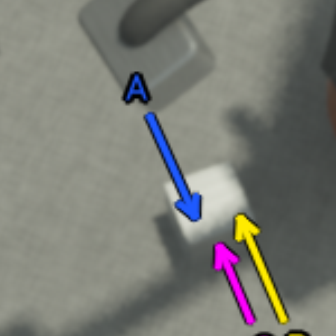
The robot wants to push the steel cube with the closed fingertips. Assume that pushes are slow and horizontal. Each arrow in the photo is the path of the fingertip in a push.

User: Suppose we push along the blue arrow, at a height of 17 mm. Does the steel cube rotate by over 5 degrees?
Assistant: Yes.
